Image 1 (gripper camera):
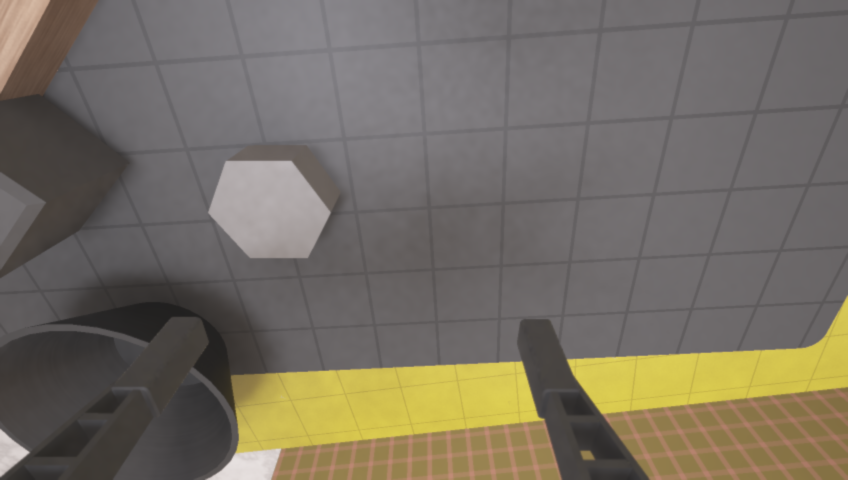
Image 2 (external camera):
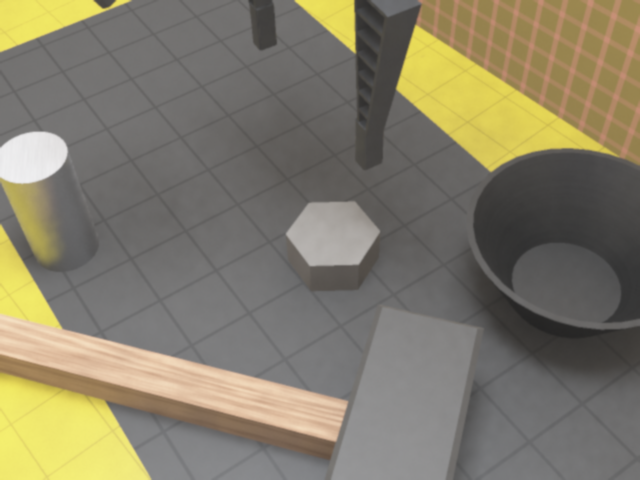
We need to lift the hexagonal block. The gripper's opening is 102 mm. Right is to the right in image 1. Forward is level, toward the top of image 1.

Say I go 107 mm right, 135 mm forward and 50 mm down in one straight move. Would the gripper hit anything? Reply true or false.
true
